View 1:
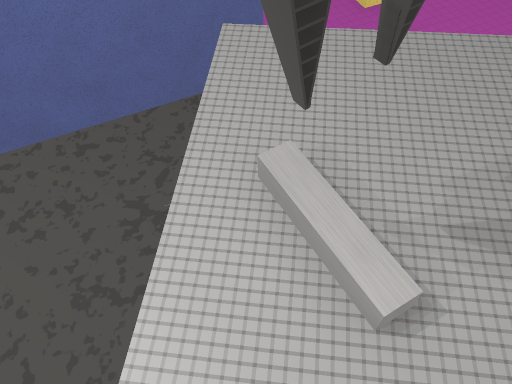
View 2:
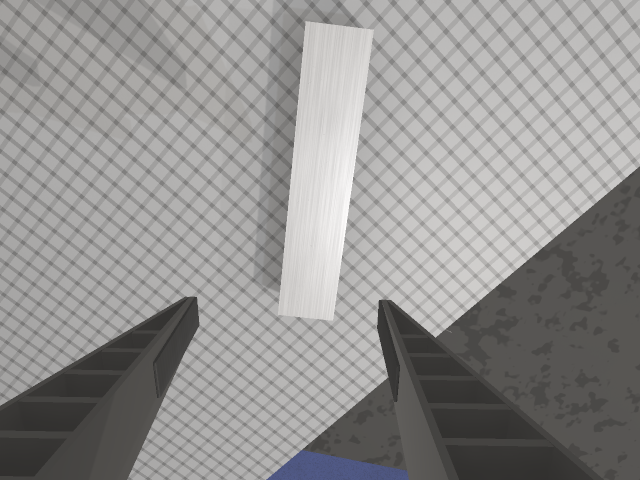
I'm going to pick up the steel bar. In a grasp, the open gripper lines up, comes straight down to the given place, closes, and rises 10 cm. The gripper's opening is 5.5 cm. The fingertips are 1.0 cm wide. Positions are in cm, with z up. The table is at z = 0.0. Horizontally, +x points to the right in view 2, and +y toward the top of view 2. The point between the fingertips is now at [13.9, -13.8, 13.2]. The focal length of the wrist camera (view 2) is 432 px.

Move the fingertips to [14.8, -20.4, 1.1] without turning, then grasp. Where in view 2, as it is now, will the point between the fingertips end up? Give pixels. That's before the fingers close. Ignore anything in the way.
[320, 315]

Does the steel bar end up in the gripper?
No

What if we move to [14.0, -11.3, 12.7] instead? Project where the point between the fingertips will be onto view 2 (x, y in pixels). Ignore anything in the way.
[290, 232]

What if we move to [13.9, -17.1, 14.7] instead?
[287, 434]

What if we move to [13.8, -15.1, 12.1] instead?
[288, 330]

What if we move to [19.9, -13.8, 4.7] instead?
[424, 230]
